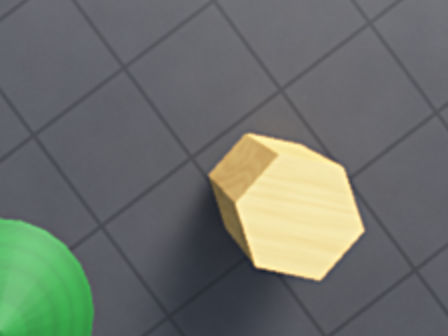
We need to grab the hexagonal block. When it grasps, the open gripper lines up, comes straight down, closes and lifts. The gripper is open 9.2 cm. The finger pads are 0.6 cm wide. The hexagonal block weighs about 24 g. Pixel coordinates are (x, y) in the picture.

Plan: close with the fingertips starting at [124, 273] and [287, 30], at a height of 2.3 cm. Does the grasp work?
No
